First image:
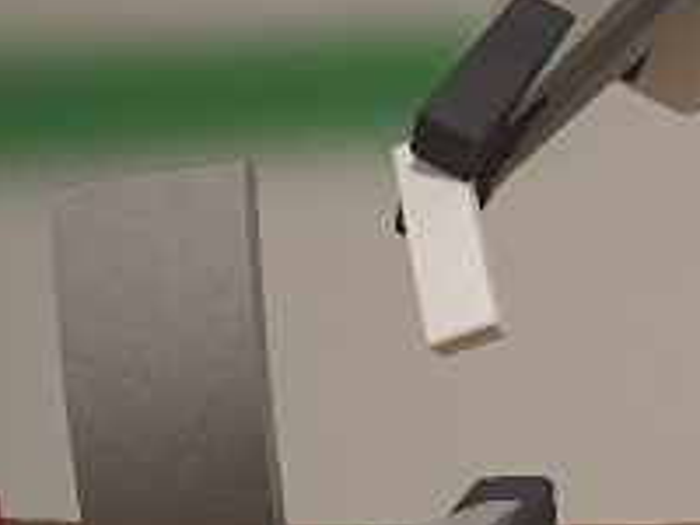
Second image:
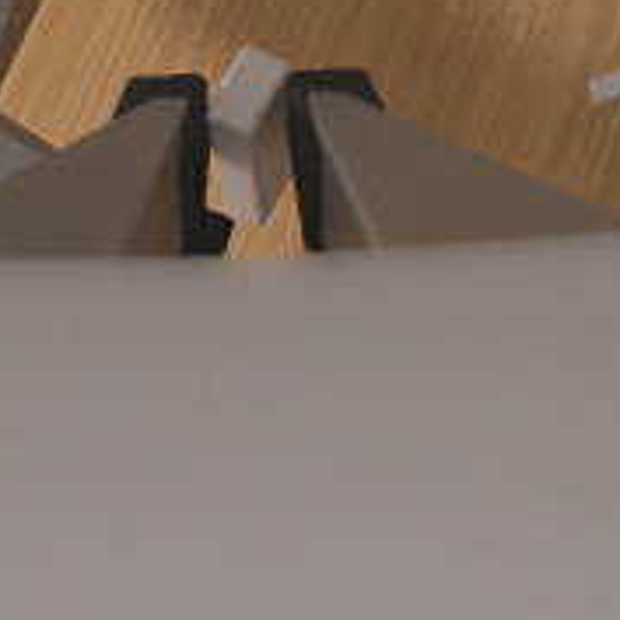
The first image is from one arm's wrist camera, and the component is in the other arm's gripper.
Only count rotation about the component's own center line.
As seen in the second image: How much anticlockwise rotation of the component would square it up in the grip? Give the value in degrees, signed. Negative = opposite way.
+30

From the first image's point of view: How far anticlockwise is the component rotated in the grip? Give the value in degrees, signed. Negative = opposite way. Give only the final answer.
+30

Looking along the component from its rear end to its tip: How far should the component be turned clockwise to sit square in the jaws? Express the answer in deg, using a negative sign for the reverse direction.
-30

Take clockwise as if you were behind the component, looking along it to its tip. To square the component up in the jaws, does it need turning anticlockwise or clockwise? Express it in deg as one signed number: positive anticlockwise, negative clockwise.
+30
